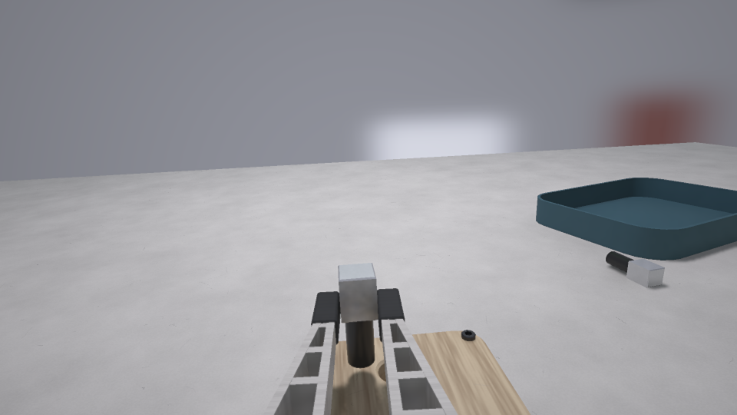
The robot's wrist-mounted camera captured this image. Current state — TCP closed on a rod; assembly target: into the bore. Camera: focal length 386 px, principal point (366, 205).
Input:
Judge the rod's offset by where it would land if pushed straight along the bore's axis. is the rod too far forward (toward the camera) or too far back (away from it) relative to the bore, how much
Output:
too far forward, 2.6 mm
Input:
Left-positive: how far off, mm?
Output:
12.4 mm
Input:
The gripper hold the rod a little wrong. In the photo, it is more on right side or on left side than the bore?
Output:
Left side
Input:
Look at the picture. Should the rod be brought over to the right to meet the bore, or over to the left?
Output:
right
